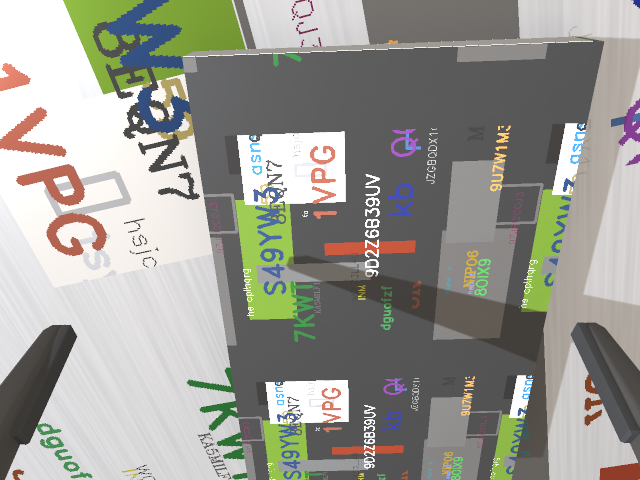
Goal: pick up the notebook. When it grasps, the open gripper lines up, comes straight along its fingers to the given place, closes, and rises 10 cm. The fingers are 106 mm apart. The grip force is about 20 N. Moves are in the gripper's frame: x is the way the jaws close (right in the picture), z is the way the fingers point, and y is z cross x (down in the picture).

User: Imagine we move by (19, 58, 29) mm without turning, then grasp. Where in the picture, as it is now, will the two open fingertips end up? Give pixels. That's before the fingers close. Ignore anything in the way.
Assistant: (222, 366) and (538, 365)

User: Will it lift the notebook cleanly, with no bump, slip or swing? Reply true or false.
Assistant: true
